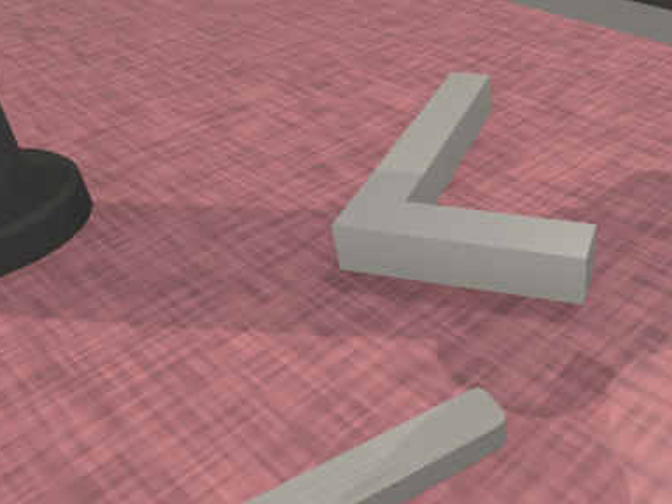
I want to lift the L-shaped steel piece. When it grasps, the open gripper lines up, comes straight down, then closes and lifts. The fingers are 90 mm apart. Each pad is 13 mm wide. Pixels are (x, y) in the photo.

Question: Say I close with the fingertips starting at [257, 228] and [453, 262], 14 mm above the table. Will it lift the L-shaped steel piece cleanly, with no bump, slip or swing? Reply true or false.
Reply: false
